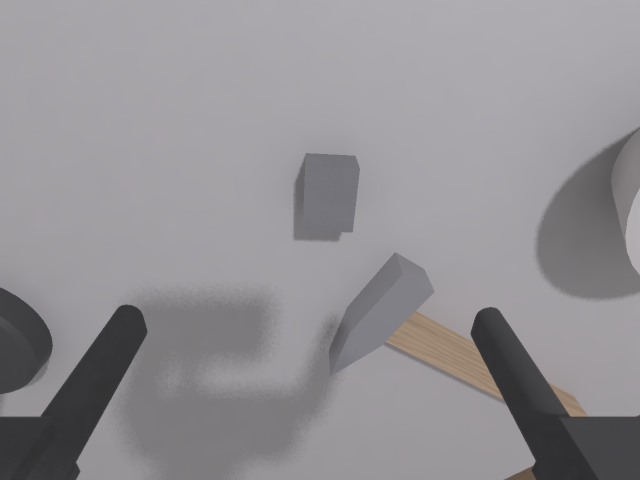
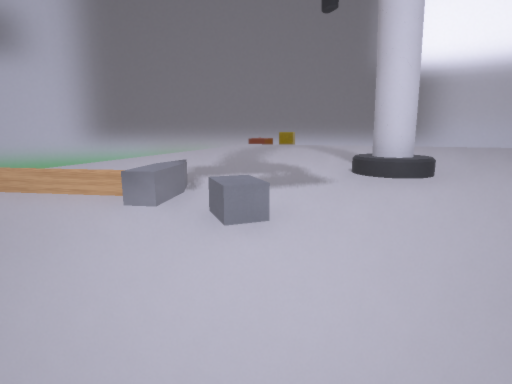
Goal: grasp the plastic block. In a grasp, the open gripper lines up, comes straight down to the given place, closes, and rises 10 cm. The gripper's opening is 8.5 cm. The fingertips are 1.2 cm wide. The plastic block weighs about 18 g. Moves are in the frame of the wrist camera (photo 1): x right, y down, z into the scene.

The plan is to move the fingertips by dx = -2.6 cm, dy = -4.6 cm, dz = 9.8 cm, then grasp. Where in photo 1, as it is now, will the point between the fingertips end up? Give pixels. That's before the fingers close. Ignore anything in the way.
(266, 193)

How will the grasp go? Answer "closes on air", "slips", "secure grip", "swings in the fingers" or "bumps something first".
bumps something first
